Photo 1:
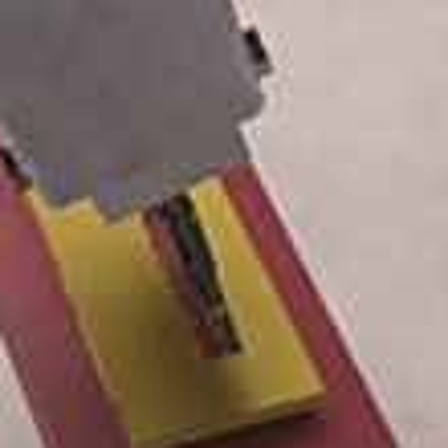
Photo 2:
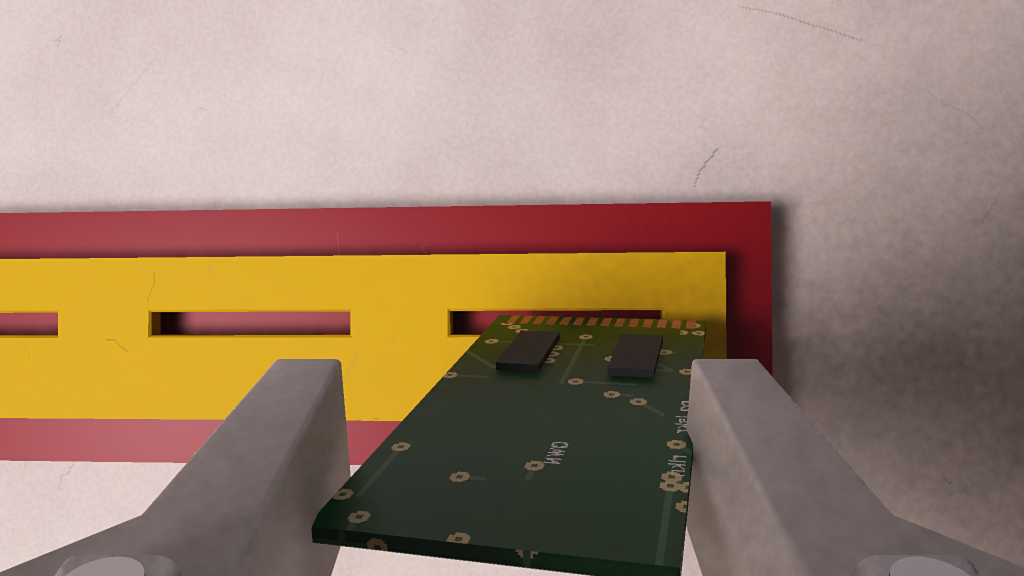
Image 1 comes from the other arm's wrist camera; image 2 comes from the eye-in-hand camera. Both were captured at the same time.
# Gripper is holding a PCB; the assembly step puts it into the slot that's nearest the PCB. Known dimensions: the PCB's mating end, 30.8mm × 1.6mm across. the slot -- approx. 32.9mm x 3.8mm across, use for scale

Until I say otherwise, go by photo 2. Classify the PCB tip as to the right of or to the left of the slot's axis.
right

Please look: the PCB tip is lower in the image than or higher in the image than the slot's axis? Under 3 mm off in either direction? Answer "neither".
neither

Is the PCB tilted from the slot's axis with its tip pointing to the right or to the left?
right

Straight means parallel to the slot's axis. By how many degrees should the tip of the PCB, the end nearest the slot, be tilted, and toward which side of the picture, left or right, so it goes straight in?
11° to the left

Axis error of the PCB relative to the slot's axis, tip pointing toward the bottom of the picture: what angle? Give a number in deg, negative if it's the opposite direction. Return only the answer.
-16

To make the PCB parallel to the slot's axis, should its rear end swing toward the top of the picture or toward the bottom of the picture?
up
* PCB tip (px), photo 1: (198, 279)
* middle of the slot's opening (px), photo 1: (177, 262)
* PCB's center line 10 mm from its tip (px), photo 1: (178, 227)
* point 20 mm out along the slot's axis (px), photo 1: (188, 161)
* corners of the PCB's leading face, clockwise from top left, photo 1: (155, 212), (165, 207), (244, 352), (233, 357)
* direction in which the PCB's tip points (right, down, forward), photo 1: [0.34, 0.57, 0.75]
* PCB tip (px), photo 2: (599, 322)
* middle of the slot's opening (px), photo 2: (555, 322)
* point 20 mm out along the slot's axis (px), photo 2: (550, 327)
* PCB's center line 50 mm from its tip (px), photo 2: (509, 498)
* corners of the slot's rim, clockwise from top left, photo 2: (449, 310), (662, 310), (662, 334), (449, 334)
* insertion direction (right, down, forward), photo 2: [0.08, 0.01, 1.00]
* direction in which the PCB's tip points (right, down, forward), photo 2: [0.26, -0.27, 0.93]
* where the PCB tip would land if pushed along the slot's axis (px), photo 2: (598, 321)
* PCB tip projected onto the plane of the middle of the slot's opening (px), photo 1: (195, 299)

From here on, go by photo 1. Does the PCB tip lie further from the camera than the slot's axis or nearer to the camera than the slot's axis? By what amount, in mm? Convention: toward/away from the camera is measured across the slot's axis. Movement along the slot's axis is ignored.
nearer, 6 mm

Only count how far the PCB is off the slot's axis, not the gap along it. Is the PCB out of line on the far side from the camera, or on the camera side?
On the camera side, 6 mm.
